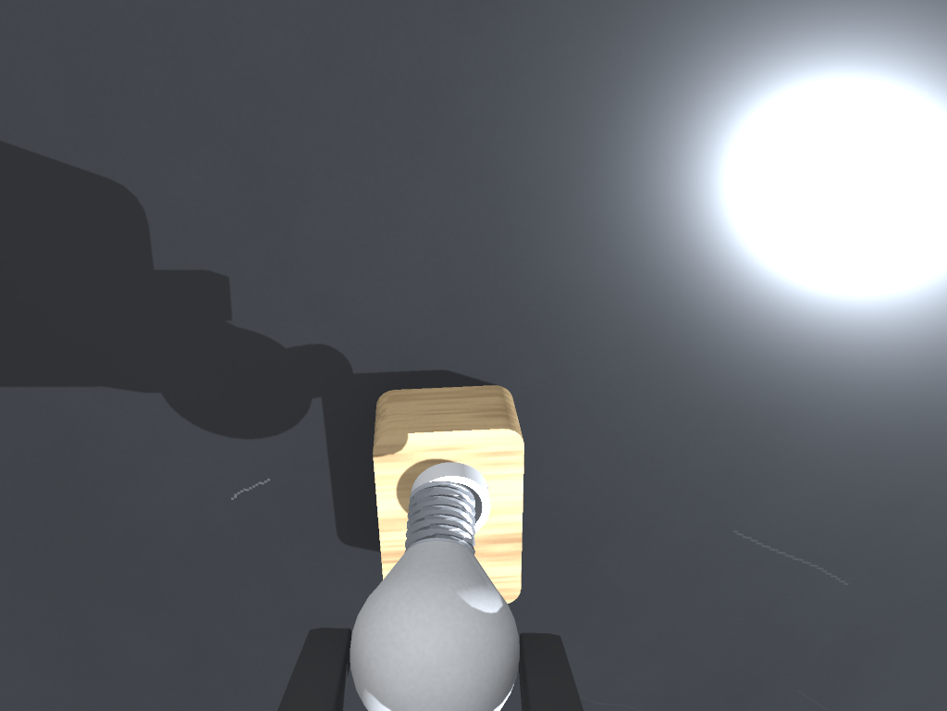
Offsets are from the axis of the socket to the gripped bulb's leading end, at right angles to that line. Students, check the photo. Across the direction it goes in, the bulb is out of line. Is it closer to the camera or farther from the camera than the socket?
Closer
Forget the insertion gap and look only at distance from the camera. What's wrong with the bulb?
Too close to the camera.
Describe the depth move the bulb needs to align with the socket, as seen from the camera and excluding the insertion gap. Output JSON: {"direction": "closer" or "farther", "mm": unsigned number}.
{"direction": "farther", "mm": 12.4}
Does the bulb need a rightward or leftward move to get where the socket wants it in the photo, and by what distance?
Rightward, 1.5 mm
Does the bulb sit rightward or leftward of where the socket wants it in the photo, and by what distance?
Leftward, 1.5 mm
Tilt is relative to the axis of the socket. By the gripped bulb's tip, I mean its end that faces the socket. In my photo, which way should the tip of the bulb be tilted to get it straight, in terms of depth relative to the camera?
Away from the camera
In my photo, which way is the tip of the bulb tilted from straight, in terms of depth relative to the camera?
Toward the camera
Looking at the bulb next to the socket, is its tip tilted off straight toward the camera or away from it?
Its tip is tilted off toward the camera.
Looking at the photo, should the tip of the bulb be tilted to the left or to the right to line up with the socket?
To the left.
